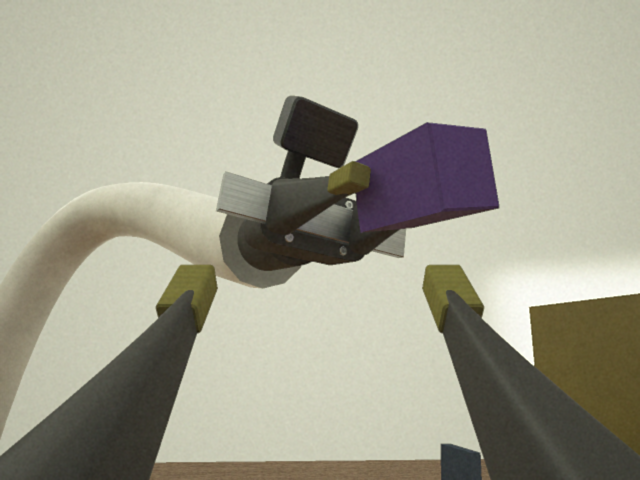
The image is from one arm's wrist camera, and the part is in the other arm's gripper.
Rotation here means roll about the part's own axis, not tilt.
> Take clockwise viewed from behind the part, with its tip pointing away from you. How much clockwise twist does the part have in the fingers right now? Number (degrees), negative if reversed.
17

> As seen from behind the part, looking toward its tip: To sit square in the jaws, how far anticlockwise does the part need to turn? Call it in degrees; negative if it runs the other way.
17

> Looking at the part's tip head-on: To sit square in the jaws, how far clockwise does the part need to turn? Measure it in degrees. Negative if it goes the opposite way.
17
